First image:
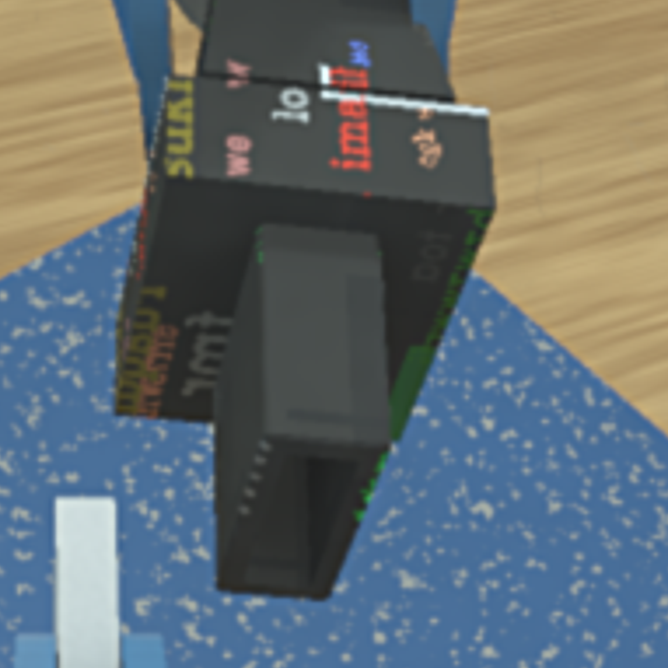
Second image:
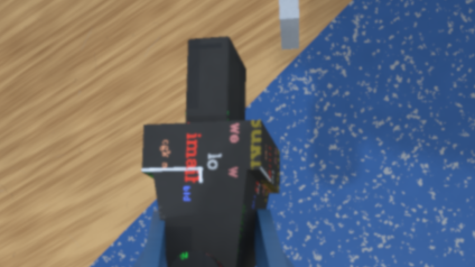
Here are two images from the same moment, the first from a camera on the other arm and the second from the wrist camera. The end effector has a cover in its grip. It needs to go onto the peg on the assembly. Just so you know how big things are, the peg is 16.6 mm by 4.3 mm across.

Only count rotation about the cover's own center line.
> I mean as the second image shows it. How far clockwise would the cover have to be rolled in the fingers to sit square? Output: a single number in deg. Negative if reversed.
13
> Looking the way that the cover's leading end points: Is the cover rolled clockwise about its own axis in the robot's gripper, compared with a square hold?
no
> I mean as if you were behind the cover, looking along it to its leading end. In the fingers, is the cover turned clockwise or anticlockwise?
anticlockwise
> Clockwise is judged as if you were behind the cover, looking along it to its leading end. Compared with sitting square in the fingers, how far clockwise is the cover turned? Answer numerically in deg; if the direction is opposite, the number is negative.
-13
